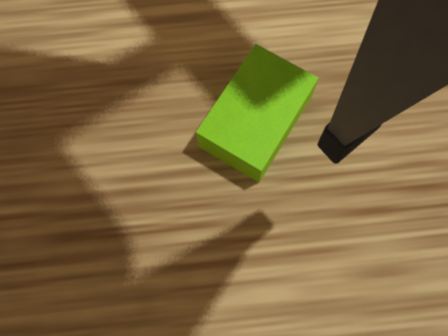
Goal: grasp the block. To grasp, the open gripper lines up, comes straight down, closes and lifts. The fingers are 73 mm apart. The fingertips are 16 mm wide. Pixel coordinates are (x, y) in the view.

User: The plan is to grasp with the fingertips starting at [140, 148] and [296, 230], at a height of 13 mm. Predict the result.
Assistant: The fingers miss it, and close on air.
